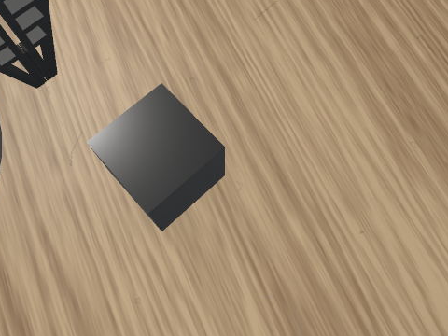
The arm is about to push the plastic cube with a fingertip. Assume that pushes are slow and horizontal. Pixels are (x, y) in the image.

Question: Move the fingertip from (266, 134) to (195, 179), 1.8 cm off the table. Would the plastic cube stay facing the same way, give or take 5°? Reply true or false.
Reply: false
